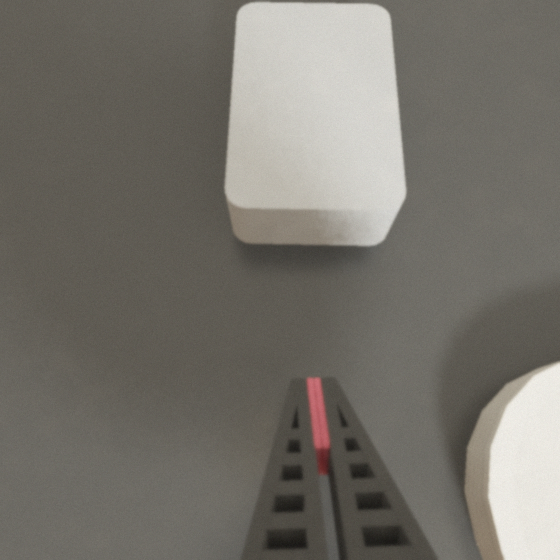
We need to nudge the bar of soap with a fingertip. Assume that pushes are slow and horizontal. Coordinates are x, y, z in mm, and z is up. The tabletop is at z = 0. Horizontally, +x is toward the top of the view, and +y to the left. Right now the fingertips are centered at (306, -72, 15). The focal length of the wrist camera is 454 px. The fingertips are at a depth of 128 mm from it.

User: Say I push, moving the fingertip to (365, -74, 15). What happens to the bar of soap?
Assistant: It slides along with almost no turn.

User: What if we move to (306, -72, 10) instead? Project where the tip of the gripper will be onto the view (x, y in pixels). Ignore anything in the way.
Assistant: (311, 393)

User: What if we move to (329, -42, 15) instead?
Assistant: (211, 311)
